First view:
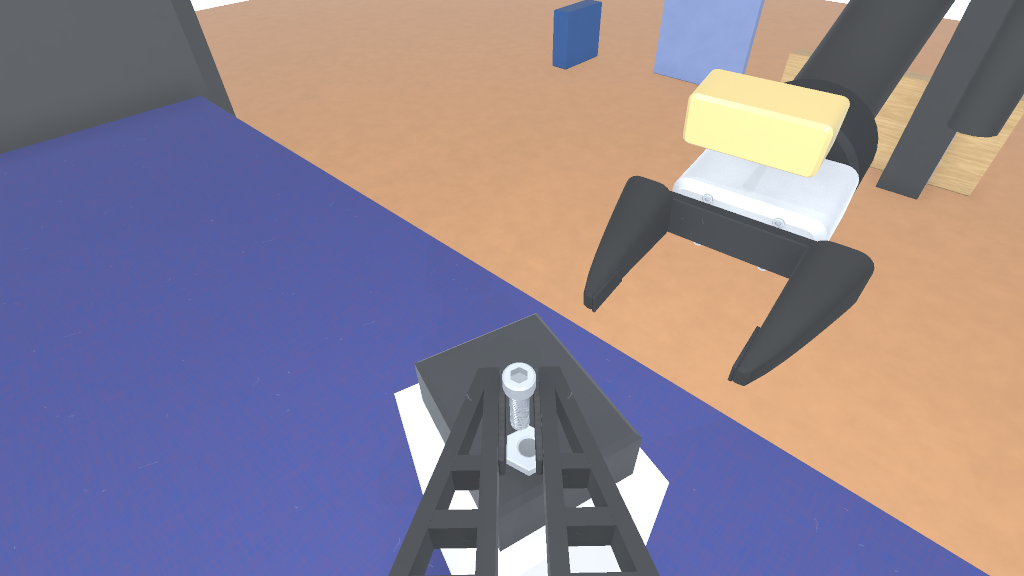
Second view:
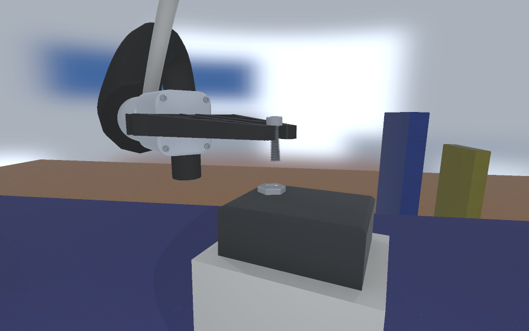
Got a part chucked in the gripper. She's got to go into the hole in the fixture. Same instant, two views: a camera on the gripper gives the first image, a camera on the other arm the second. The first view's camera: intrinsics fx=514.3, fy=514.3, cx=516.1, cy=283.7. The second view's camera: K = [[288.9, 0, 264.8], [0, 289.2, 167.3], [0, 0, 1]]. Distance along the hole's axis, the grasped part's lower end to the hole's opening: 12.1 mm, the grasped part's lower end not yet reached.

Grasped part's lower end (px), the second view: (275,161)
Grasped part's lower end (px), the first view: (520,422)
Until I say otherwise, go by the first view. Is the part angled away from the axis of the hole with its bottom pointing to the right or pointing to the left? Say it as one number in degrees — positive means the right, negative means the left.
0.0
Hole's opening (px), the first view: (528,446)
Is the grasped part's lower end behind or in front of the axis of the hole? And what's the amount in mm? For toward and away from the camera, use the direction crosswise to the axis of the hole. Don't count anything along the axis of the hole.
In front, 0.3 mm
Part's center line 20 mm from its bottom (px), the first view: (519,378)
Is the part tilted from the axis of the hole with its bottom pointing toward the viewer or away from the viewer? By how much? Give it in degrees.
Away, 4.8°
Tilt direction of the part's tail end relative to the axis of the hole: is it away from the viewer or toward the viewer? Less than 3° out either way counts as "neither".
Toward
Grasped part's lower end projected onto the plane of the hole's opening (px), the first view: (520,447)
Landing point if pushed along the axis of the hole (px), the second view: (275,185)
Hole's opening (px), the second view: (271,185)
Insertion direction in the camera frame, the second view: [-0.01, 0.98, 0.19]
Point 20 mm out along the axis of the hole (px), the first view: (528,402)
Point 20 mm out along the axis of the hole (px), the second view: (272,145)
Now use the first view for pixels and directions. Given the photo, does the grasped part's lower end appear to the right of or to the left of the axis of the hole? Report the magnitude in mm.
Left, 2.3 mm
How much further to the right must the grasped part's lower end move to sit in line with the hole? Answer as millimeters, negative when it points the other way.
+2.3
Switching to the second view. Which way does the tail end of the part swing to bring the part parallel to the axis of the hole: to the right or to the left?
Right
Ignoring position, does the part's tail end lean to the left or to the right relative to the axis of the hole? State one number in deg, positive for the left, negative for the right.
+3.0
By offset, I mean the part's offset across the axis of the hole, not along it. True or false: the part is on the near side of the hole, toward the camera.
False
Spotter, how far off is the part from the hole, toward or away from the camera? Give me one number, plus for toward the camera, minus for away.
-1.6 mm
